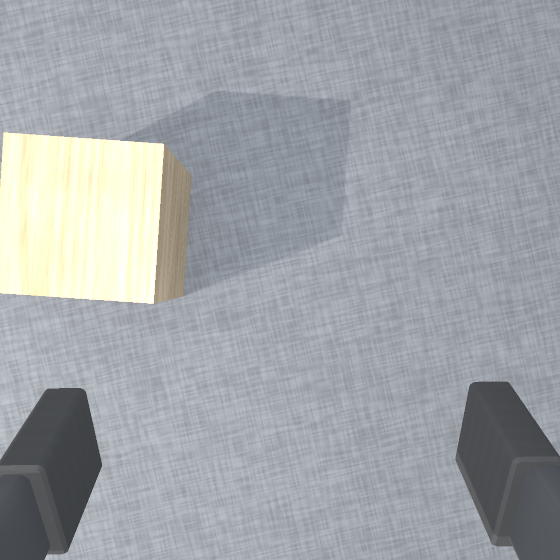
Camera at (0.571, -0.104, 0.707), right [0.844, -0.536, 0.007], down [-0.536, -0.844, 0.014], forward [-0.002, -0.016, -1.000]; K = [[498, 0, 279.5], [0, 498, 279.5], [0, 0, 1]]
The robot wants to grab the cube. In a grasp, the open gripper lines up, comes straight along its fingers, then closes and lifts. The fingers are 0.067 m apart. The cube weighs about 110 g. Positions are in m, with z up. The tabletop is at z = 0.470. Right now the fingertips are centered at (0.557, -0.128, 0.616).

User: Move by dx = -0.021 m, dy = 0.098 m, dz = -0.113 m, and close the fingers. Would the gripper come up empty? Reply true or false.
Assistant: false
